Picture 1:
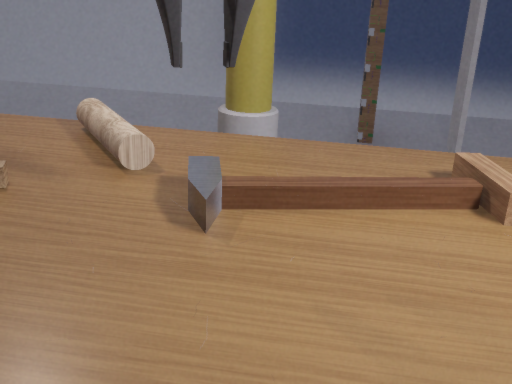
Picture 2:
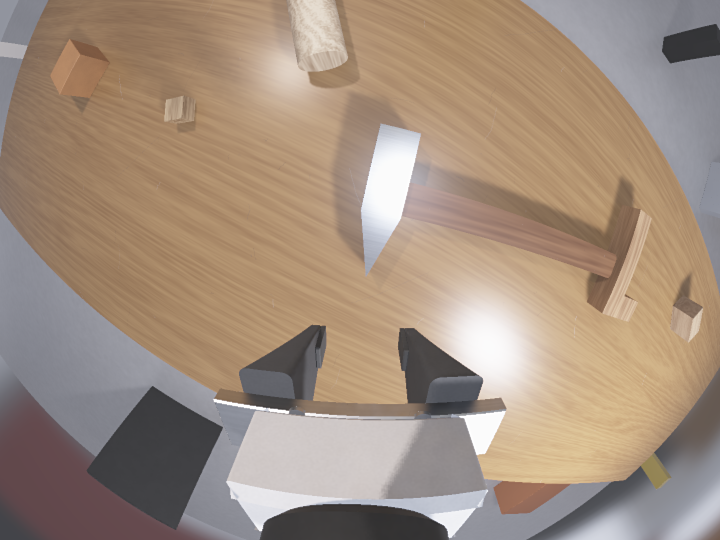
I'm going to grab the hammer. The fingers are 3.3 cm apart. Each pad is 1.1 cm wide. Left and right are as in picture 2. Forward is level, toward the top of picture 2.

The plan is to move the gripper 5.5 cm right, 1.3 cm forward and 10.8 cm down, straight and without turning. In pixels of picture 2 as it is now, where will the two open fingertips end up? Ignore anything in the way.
(412, 248) and (452, 250)

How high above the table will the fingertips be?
2.6 cm

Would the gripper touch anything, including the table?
No
